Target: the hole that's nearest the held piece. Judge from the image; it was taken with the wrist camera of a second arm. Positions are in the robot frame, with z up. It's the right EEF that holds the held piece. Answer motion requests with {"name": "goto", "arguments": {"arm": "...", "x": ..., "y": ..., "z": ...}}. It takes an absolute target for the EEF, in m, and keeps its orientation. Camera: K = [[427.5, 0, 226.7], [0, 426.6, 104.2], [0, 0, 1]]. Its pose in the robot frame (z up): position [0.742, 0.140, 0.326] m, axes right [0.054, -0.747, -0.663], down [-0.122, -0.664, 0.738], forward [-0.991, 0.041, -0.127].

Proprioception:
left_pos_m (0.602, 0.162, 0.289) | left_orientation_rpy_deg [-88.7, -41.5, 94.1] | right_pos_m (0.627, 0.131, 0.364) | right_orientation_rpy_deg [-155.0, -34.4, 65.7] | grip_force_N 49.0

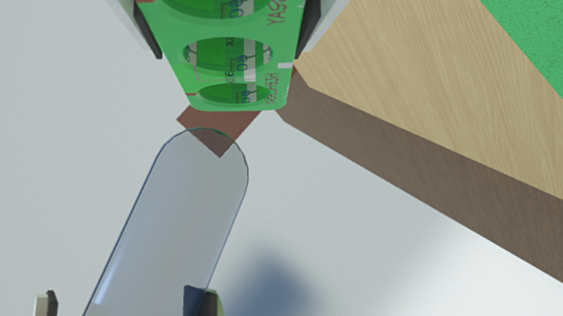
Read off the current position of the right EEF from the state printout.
(0.627, 0.131, 0.364)
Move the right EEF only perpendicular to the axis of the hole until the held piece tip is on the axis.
{"name": "goto", "arguments": {"arm": "right", "x": 0.621, "y": 0.128, "z": 0.363}}
